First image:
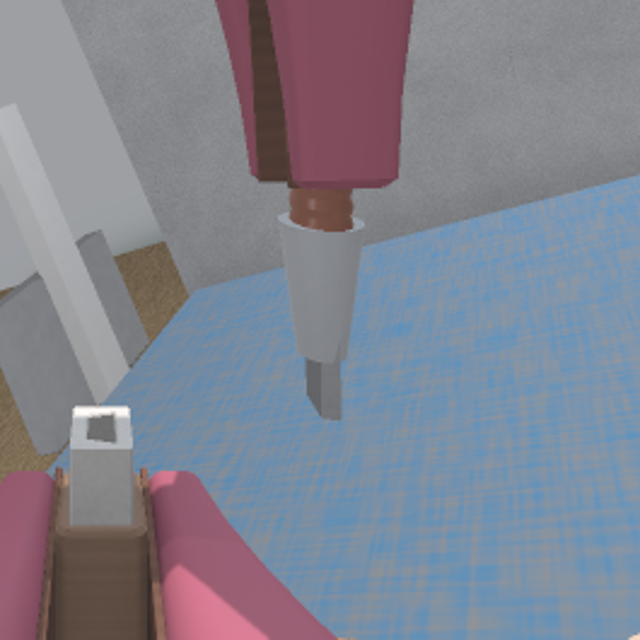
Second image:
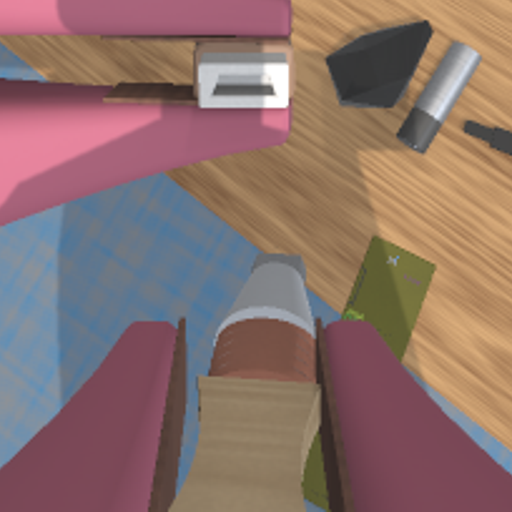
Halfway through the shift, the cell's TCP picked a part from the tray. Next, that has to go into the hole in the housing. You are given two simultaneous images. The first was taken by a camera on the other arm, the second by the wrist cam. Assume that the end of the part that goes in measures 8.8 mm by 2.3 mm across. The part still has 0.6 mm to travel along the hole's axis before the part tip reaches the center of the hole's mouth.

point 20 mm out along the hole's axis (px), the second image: [243, 124]
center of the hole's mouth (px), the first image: [101, 426]
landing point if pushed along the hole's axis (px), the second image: [279, 258]
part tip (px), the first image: [322, 406]
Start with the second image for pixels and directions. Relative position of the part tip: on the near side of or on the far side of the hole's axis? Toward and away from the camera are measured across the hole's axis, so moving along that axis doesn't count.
far side
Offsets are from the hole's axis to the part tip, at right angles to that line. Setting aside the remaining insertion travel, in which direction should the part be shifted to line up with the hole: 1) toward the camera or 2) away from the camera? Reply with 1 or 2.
1
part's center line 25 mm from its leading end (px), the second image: [266, 350]
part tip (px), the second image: [279, 260]
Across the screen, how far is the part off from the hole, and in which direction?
4 mm to the right
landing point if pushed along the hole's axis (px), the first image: [322, 411]
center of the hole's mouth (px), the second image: [243, 85]
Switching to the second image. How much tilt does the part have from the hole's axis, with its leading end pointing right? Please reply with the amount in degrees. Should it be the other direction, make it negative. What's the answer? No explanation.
6.4
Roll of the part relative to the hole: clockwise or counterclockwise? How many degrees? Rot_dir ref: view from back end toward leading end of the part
0.0°
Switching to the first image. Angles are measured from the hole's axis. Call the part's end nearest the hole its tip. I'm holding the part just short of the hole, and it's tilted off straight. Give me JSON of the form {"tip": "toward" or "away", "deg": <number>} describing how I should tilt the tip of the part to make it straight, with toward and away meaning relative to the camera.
{"tip": "toward", "deg": 6.4}
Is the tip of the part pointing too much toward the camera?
No
